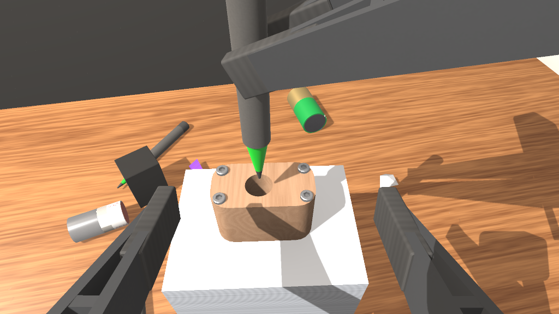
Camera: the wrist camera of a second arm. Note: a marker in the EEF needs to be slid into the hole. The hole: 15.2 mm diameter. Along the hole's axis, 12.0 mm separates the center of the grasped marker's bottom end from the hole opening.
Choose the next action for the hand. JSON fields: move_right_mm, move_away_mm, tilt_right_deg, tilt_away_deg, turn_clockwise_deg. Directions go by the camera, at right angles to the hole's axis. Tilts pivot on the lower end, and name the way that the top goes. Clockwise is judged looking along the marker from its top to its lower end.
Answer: {"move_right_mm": -0.7, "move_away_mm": 4.7, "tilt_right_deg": 0, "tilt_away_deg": 0, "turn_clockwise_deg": 0}
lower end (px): [259, 177]
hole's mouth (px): [258, 185]
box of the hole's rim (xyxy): [244, 174, 272, 196]
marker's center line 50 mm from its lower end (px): [253, 99]
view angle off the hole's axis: 37.5°
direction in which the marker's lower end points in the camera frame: [0.00, 0.67, 0.74]
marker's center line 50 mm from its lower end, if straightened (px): [253, 99]
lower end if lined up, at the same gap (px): [257, 170]
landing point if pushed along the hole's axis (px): [260, 191]
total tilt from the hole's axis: 0.0°
